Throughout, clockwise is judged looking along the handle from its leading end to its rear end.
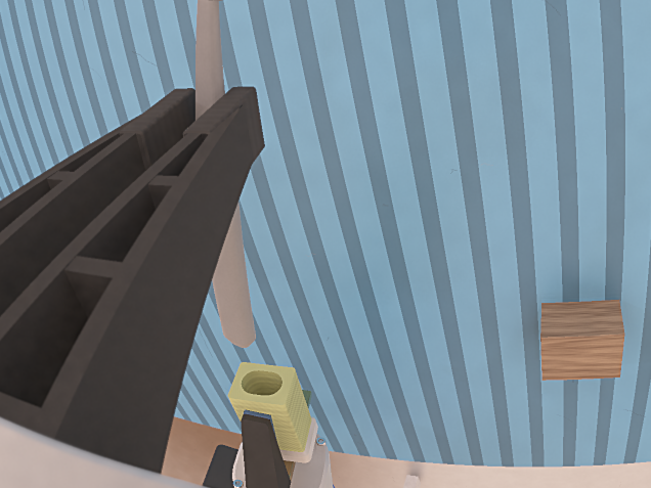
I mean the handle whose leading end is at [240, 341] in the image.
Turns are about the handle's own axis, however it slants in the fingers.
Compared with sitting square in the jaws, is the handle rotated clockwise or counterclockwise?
counterclockwise
